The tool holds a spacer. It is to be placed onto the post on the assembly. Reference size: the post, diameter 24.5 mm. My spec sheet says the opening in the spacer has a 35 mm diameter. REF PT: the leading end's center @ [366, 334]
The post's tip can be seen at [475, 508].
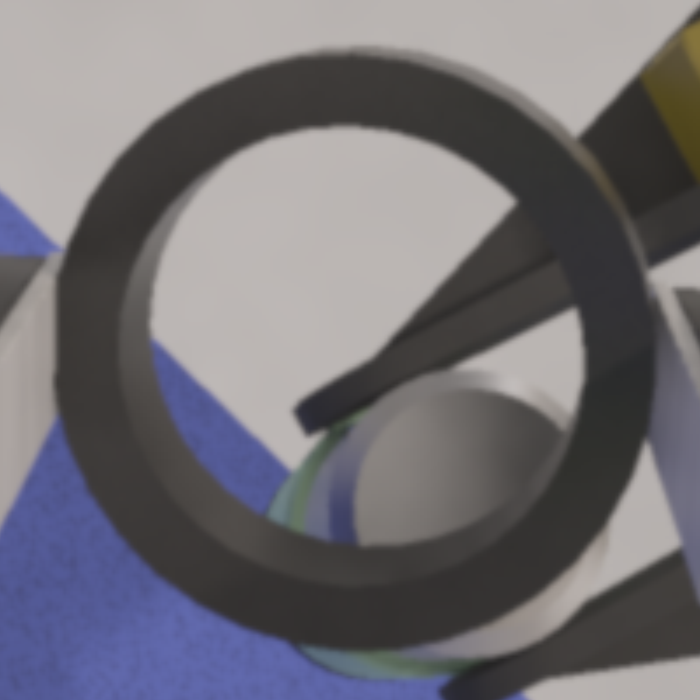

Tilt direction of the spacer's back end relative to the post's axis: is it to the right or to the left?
Left
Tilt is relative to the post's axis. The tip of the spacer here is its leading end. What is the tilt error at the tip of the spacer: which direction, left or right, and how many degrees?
Right, 14°
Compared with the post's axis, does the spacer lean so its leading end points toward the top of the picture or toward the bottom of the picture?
Up
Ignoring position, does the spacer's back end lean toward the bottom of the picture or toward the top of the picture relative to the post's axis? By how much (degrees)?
22° down
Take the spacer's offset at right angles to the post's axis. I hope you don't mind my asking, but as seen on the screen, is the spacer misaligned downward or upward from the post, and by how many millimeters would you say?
Upward, 12.8 mm
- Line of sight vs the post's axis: 11°
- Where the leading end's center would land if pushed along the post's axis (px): [351, 355]
